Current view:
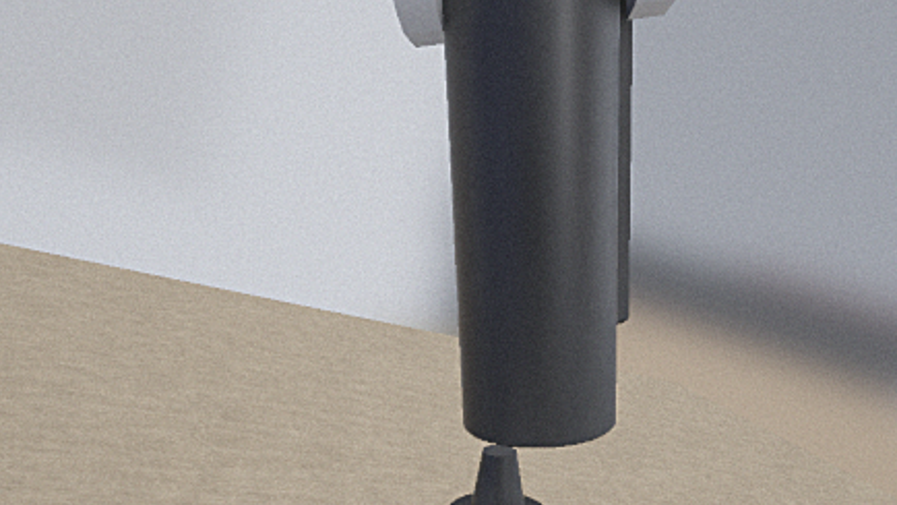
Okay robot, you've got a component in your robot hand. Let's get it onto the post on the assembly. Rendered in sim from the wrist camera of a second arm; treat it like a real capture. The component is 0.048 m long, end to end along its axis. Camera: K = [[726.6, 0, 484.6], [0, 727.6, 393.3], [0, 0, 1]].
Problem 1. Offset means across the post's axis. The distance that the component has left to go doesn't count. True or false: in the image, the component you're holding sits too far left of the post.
False

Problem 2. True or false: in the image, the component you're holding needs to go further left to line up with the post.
True

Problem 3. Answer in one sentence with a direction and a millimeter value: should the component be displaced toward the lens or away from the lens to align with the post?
It should be displaced 2.5 mm away from the lens.

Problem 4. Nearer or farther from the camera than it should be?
nearer

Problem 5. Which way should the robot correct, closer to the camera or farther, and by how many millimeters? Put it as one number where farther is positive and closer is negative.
+2.5 mm

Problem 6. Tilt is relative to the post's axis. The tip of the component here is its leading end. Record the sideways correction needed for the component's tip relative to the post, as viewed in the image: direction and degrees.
Left, 4°

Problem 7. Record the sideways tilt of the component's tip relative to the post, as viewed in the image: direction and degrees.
Right, 4°

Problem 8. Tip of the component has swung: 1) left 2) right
2
